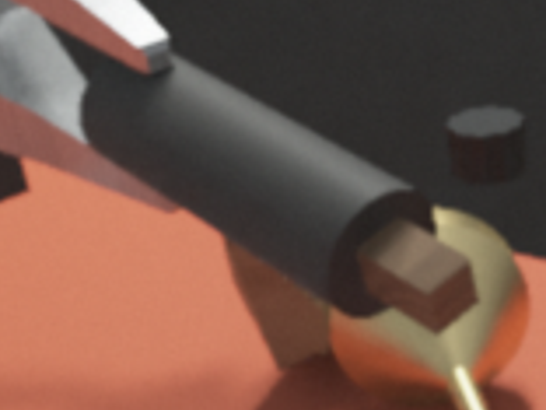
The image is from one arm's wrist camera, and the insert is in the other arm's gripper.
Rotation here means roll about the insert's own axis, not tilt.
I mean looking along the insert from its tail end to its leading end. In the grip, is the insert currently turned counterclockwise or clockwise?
Clockwise
